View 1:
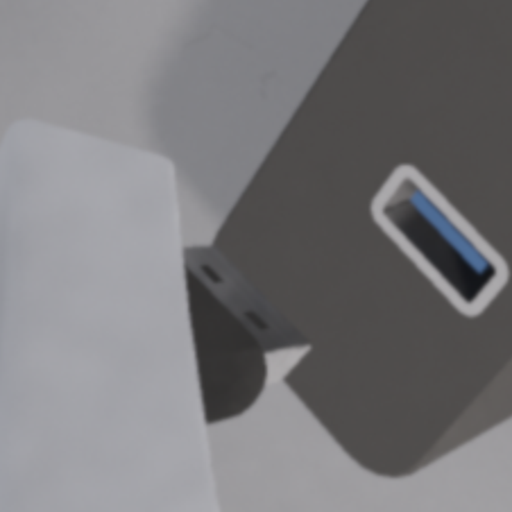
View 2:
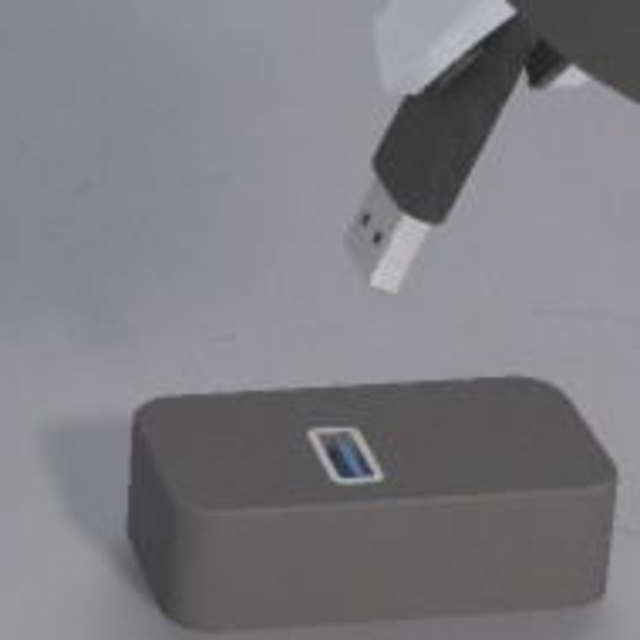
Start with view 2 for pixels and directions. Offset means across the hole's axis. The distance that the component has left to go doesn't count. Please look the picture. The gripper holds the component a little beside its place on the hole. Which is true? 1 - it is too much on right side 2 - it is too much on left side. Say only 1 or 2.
1
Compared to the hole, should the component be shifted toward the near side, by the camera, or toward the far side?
Toward the near side, 0.7 mm.
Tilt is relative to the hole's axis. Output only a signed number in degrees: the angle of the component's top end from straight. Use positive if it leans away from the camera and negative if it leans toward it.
5
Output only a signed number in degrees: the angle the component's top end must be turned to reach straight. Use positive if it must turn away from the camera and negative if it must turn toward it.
-5
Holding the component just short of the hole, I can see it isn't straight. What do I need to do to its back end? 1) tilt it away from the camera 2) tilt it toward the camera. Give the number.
2
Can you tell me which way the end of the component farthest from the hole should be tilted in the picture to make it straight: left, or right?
Left
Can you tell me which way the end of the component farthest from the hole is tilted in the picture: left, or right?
Right
